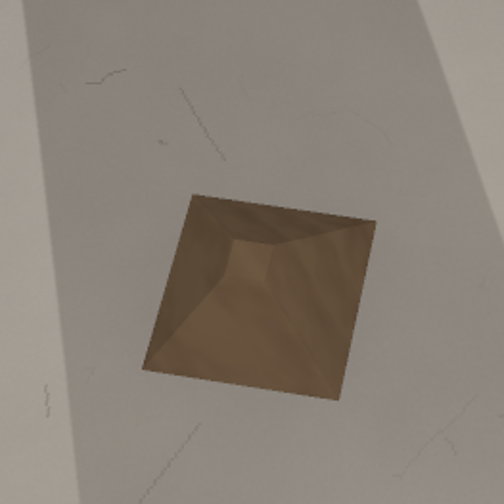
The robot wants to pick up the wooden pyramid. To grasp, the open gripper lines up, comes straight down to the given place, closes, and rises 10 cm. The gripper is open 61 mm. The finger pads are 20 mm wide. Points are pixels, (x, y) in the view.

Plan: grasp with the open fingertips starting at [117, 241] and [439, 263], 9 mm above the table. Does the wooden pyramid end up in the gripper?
No.
